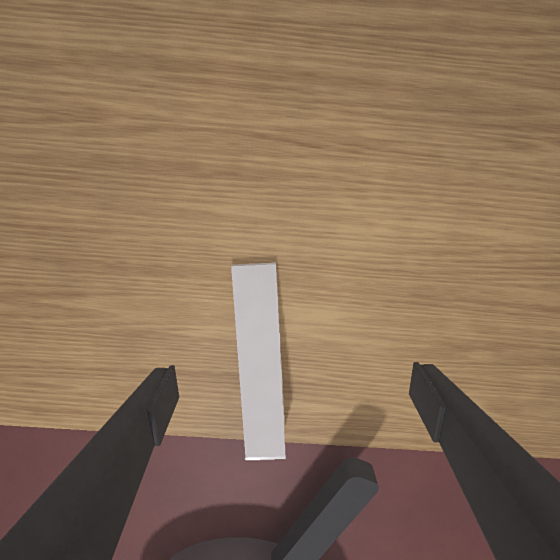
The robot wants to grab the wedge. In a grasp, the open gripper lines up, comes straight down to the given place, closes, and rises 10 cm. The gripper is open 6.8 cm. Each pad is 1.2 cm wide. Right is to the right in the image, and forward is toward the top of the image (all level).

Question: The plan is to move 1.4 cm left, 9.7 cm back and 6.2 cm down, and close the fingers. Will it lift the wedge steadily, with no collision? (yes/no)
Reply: no
